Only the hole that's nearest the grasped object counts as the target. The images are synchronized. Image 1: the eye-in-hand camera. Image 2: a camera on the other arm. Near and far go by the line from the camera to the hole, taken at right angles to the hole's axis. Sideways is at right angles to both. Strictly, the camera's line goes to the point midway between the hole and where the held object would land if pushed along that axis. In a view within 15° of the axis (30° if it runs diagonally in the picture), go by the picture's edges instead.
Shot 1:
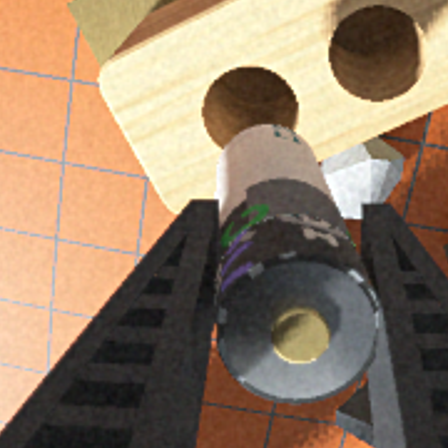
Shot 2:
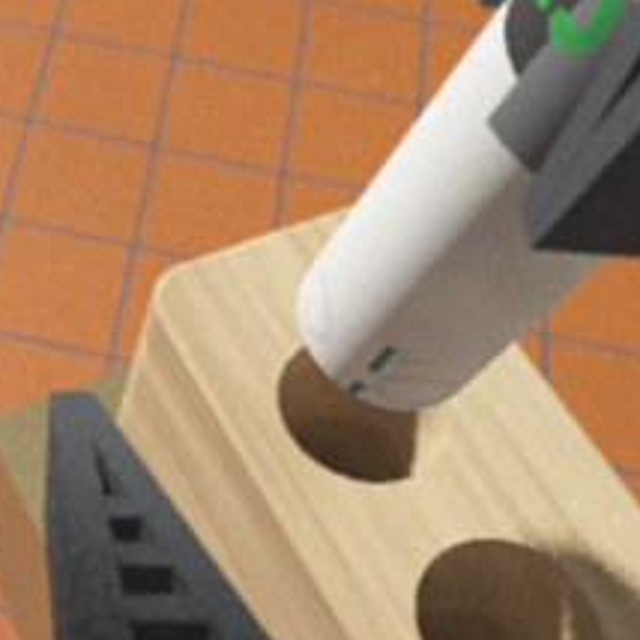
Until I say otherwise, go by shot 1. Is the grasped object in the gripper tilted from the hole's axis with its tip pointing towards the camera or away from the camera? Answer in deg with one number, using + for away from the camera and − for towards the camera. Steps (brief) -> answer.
Tip at (267,174)
50 mm back along its center line: (289,280)
If it were straight, that would be at (254,319)
The difference has a component of 40.8 px towards the camera
At about 6.95 px/mm, that's 40.8 / 6.95 = 5.9 mm
Its rear end leans asin(5.9 / 50) = 7° that way, so its tip points away from the camera
Answer: 7
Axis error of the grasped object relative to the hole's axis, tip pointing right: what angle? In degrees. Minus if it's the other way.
-4
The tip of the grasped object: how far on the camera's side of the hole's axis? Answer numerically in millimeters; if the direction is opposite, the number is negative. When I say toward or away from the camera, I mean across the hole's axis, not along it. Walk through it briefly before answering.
Shot 1: tip at (267,174), hole at (250,112)
Shot 2: tip at (386,326), hole at (362,406)
Let g be the gap along the axis, d the offset away from shot 1's camera, and s the offset to the right in shot 1
s ≈ 4.7 mm
In shot 1 it looks 10.3 mm out along the axis: 0.3 g + 0.95 d - 0.04 s = 10.3
In shot 2 it looks 7.9 mm out along the axis: 0.58 g - 0.32 d - 0.75 s = 7.9
Solving: g = 22.0 mm, d = 4.1 mm
Answer: -4.1
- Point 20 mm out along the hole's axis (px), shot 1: (244,146)
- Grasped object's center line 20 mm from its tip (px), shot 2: (486,215)
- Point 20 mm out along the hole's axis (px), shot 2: (421,306)
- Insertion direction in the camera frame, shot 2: [-0.05, 0.54, 0.84]
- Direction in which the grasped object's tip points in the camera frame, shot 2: [-0.15, 0.45, 0.88]
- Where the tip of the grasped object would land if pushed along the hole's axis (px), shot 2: (326,435)
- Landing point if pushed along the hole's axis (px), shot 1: (271,134)
